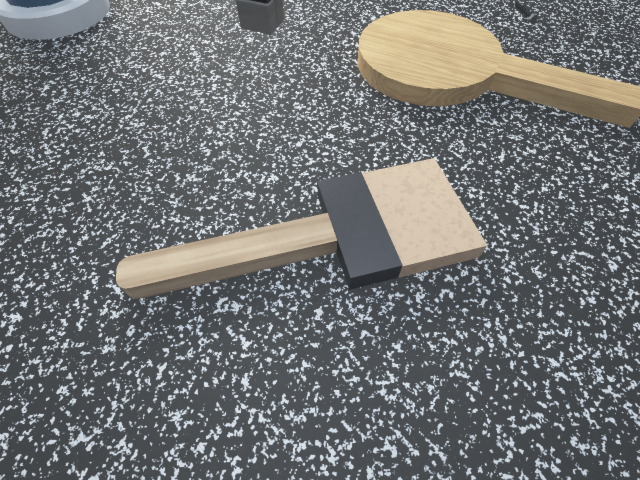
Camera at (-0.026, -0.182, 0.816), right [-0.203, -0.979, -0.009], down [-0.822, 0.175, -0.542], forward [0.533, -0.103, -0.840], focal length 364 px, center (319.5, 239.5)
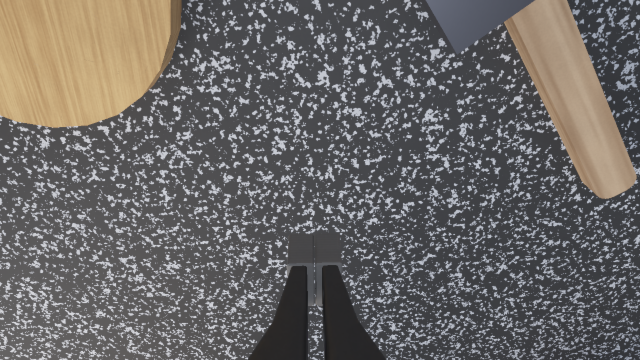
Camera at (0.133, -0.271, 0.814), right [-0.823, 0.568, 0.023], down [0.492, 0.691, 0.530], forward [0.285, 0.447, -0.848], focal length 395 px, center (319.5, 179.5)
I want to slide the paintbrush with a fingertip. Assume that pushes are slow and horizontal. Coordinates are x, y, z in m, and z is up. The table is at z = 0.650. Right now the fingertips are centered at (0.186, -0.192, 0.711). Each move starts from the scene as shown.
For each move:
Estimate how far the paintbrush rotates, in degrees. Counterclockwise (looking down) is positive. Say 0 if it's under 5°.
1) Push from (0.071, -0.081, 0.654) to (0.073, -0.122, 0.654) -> 0
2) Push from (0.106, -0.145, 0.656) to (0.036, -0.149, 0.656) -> 32
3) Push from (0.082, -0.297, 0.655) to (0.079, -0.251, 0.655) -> 0
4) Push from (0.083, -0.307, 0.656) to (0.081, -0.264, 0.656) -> 0
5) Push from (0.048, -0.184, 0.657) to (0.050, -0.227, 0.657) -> 17
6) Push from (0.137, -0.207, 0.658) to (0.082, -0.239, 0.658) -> -22
